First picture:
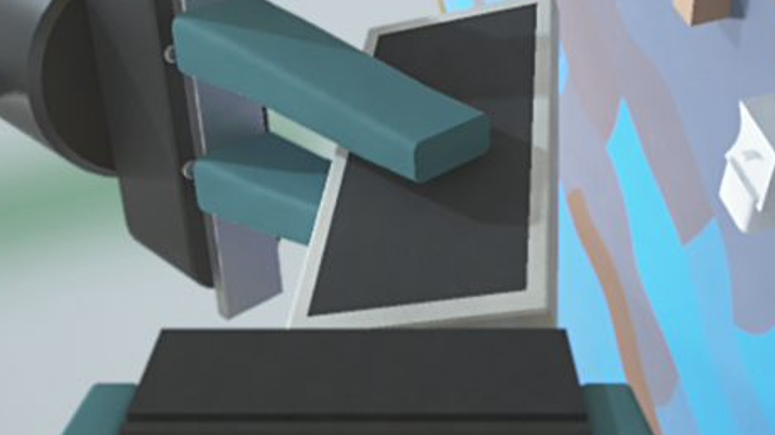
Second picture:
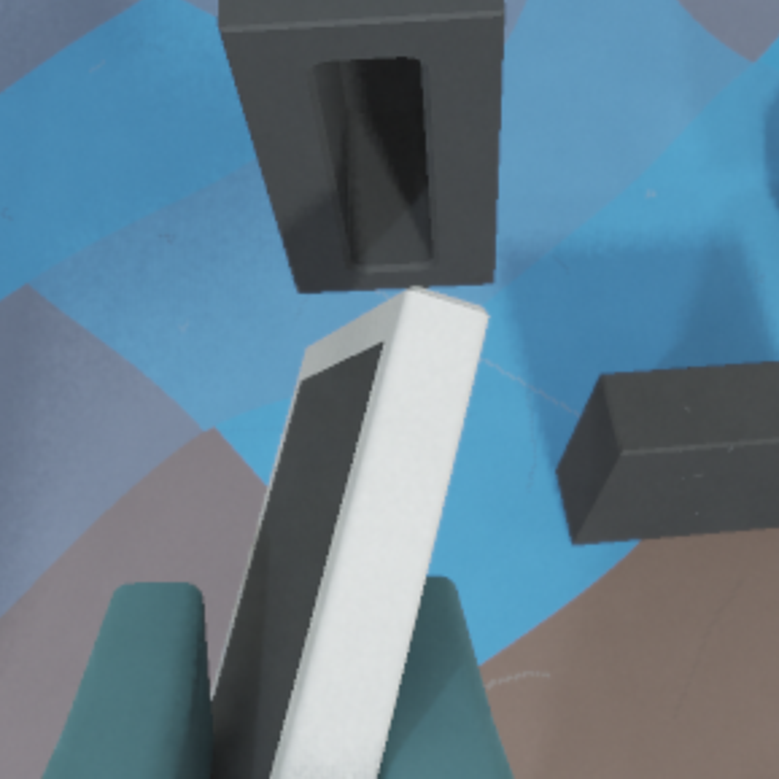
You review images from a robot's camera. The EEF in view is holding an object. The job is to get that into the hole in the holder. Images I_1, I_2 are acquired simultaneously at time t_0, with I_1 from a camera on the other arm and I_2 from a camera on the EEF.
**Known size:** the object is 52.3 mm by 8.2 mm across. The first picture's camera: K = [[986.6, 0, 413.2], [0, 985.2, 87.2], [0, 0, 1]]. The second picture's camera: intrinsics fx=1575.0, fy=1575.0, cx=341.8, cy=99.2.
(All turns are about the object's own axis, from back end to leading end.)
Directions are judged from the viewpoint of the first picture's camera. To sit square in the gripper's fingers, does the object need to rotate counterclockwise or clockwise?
clockwise

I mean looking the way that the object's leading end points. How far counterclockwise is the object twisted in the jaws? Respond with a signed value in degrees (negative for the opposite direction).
-13

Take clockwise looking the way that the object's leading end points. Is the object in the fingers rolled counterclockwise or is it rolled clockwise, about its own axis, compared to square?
clockwise
